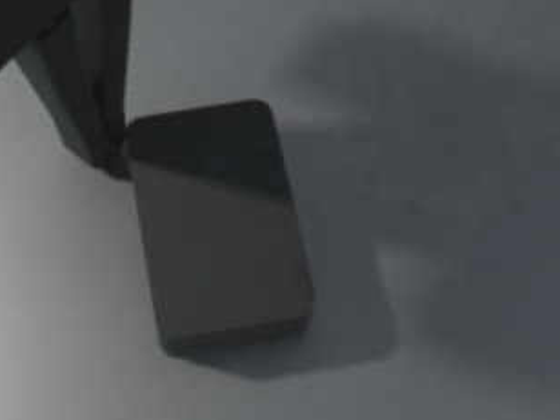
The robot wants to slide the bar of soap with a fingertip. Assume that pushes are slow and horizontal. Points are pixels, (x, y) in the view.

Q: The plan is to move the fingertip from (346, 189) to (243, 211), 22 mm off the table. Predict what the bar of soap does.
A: It slides along with almost no turn.
